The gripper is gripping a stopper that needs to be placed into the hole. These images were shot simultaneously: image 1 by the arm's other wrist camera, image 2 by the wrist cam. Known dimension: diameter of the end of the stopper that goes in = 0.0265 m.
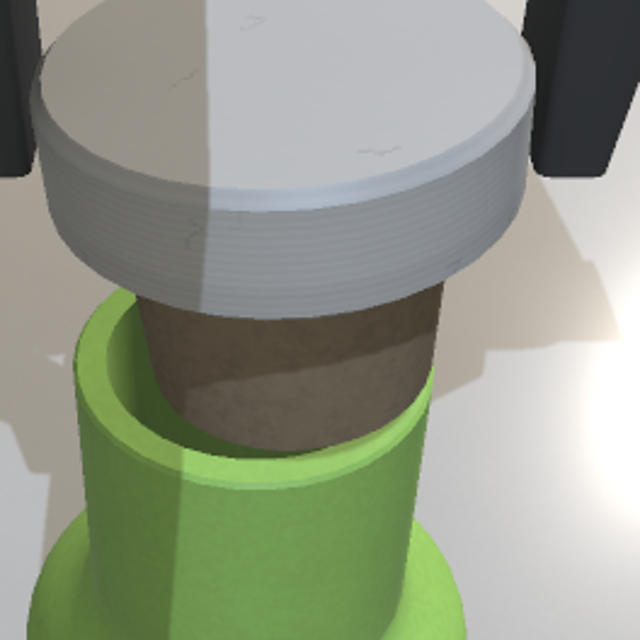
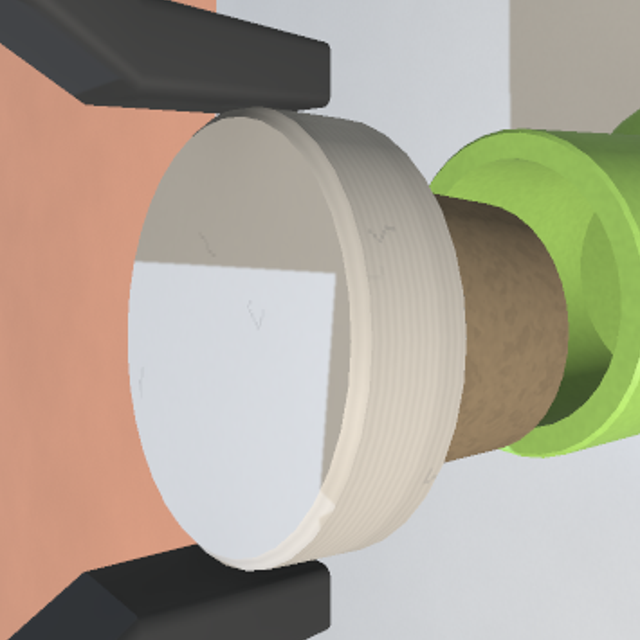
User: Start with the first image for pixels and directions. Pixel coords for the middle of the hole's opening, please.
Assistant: (253,353)
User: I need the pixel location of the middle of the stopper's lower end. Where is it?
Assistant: (291,350)
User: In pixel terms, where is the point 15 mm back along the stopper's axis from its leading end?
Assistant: (285,209)
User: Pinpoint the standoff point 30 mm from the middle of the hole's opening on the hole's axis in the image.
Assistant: (260,53)
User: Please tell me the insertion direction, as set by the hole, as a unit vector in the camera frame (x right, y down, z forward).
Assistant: [-0.01, 0.78, 0.63]
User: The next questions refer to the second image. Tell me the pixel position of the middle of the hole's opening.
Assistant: (509,292)
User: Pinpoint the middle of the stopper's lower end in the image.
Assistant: (472,324)
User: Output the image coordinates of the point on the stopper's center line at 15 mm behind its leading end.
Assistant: (353,328)
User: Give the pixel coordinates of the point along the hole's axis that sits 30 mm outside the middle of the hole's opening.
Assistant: (249,318)
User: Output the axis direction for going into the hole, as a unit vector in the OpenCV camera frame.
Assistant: [0.78, -0.01, 0.62]
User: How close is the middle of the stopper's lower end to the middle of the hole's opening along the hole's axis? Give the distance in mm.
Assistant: 3 mm
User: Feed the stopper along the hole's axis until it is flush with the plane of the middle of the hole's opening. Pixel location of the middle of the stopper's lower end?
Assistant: (490,322)
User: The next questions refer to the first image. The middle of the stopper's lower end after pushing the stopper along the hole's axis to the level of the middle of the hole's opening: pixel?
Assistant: (290,372)
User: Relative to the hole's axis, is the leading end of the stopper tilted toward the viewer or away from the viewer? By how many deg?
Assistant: 0 degrees
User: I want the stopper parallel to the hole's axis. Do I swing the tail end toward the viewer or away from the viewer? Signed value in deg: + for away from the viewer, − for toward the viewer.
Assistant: 0
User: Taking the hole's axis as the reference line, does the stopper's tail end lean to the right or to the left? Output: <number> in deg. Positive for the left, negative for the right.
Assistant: 4
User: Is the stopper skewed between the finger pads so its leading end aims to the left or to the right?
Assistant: right
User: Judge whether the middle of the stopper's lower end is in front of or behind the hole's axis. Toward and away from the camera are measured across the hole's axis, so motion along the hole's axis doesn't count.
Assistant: in front
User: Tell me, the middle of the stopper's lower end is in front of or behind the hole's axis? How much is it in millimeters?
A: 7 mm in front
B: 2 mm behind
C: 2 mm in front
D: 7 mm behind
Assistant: C
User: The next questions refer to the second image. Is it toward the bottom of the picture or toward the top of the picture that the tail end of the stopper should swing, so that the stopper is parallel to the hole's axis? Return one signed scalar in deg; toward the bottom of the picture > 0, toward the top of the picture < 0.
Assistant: 4
